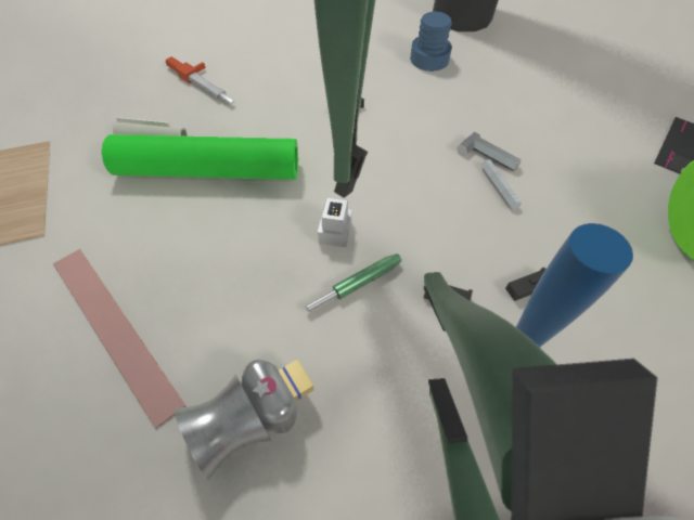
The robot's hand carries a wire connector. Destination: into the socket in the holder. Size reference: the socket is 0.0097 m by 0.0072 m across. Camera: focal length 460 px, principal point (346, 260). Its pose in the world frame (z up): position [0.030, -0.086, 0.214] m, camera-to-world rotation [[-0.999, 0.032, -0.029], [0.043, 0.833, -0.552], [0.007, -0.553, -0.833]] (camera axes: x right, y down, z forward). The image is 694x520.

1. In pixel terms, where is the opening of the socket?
(334, 208)
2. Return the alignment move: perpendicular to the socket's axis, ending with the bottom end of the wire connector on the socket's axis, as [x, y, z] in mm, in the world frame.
[4.2, -8.3, 0.0]
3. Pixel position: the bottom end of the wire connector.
(343, 192)
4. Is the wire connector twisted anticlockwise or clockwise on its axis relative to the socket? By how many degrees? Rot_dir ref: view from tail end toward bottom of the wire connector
24 deg clockwise
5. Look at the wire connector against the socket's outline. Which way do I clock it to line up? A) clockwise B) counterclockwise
B
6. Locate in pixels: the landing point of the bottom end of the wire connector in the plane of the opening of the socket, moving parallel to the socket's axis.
(343, 220)
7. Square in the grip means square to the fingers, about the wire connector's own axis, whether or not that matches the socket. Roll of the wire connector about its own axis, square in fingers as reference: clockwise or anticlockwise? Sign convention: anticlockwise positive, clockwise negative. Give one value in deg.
-26
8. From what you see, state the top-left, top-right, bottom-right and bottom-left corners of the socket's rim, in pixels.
(329, 201), (342, 203), (339, 216), (326, 214)
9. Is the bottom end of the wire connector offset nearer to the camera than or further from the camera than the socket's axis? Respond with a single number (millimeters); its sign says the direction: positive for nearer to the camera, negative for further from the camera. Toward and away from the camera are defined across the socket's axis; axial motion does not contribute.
8
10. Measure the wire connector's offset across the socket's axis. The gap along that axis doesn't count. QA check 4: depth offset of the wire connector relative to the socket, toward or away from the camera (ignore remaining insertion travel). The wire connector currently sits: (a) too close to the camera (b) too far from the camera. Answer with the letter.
a
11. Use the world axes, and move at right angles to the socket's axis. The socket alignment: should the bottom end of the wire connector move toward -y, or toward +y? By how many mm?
8 mm -y
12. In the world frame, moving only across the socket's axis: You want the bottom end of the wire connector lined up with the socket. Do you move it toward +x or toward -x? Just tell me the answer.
+x
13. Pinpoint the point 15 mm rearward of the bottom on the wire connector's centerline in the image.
(351, 166)
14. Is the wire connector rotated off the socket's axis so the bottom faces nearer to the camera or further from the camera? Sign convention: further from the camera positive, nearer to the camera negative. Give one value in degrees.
-13
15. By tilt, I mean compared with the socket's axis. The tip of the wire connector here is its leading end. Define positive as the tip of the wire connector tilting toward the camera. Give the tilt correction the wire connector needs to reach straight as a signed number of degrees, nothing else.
-13
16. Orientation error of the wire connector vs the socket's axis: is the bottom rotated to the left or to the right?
left
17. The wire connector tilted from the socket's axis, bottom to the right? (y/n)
no
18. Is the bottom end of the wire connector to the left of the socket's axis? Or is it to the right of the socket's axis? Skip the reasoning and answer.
right
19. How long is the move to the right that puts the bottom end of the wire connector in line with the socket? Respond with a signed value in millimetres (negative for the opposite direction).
-4
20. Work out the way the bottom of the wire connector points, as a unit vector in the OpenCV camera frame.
[-0.27, 0.70, 0.66]
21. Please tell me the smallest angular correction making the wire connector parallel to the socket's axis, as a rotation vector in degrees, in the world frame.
[-12, 16, 0]
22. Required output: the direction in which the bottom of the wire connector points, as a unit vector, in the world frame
[0.27, 0.21, -0.94]
